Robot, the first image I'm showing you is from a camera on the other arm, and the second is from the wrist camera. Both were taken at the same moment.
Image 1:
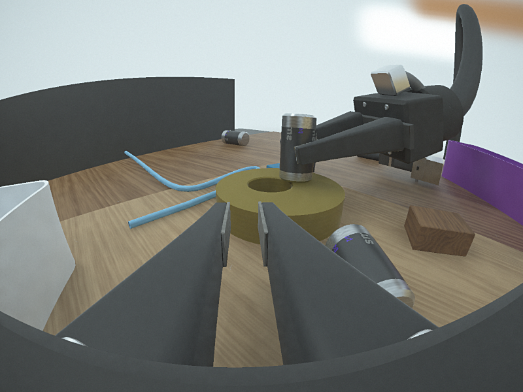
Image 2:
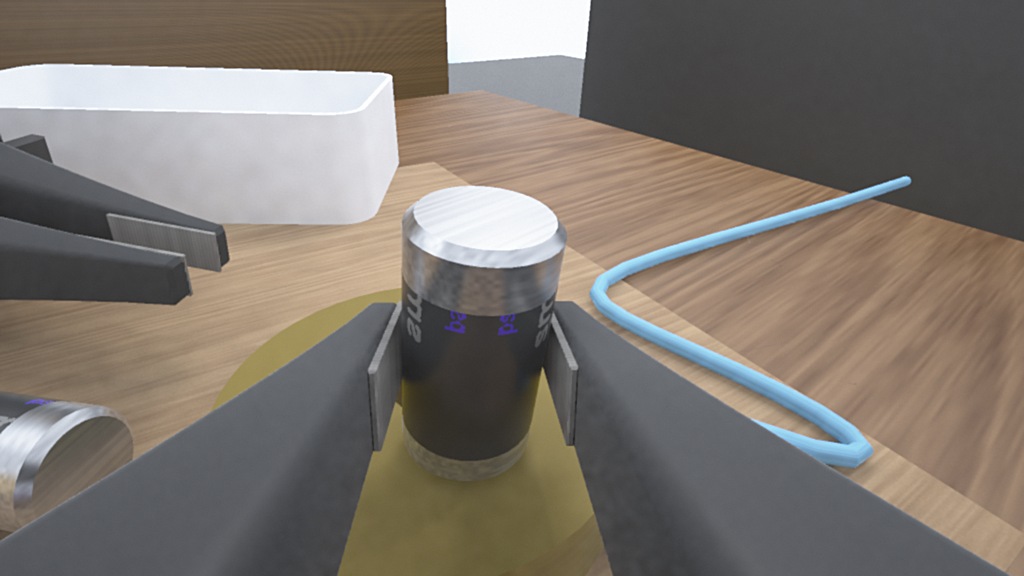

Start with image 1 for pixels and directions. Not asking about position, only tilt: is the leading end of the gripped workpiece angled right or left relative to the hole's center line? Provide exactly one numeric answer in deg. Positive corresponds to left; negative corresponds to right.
1
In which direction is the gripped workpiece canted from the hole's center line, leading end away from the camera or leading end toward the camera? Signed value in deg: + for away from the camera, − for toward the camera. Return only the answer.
-5
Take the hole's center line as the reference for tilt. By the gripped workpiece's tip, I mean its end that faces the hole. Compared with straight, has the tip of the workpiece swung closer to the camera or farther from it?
closer
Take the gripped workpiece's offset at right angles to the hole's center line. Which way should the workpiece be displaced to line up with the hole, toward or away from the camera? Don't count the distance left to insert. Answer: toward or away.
toward
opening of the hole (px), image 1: (269, 183)
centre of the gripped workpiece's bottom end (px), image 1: (295, 179)
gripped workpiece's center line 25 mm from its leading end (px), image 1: (297, 151)
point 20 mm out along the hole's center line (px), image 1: (270, 160)
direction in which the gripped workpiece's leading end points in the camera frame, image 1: [-0.04, 0.95, 0.31]
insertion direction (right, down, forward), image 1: [-0.02, 0.92, 0.39]
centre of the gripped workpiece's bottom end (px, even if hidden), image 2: (465, 432)
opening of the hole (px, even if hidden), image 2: (453, 369)
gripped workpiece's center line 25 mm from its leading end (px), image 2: (473, 351)
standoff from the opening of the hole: 1 mm
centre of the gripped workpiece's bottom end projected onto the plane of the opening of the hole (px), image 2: (465, 436)
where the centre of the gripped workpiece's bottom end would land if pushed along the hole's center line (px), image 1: (295, 180)
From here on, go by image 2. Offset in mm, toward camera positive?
24 mm
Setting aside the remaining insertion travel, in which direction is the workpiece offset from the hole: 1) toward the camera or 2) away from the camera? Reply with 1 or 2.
1
